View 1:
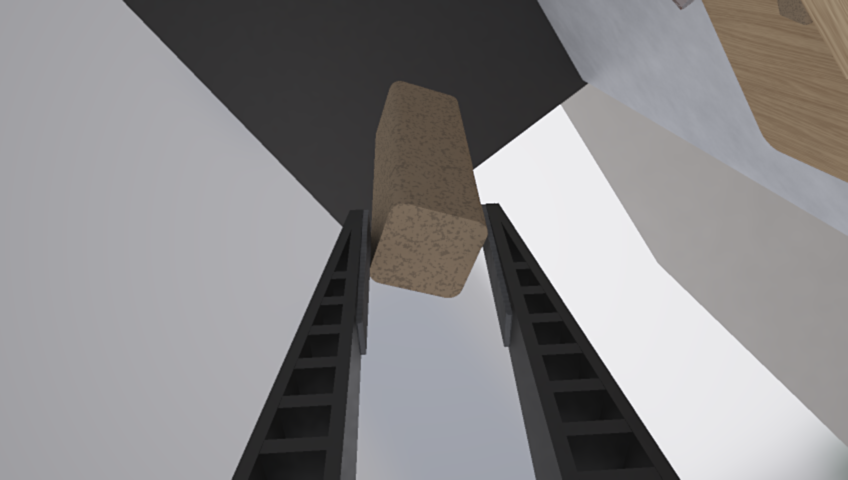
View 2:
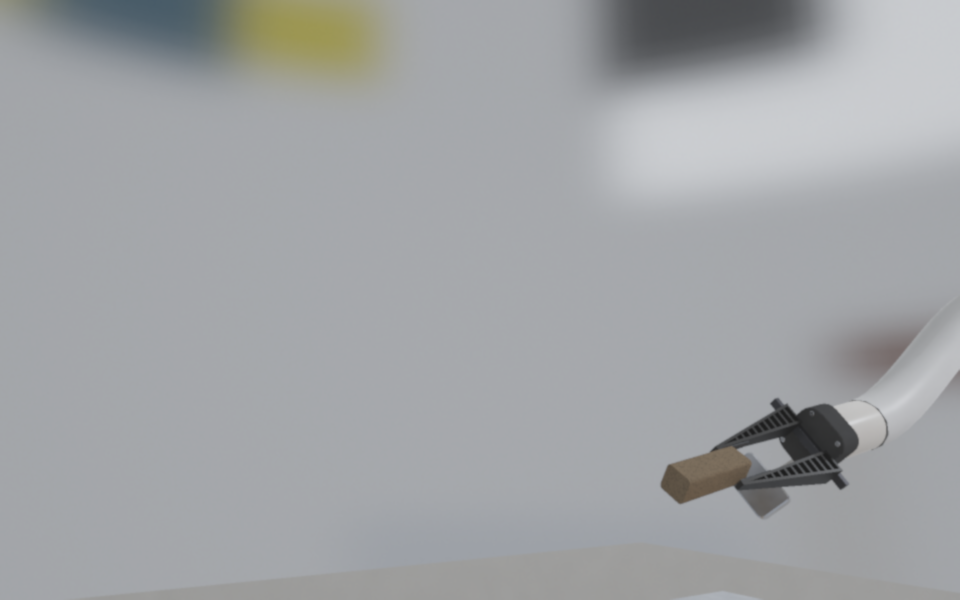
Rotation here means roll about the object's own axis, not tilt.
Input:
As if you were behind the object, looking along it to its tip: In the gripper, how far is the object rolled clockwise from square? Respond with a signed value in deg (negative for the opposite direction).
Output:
20
